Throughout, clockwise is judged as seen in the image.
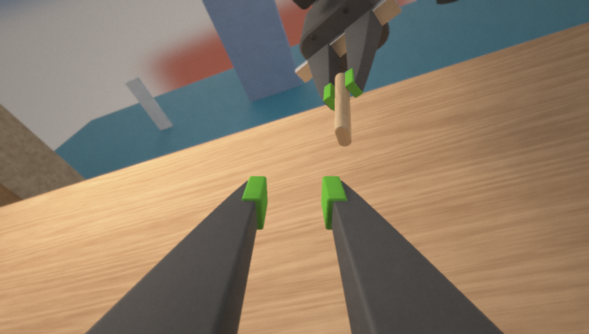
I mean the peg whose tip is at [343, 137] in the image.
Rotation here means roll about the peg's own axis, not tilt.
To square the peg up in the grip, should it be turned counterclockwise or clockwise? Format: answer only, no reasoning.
Counterclockwise

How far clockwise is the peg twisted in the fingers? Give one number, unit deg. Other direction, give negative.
23
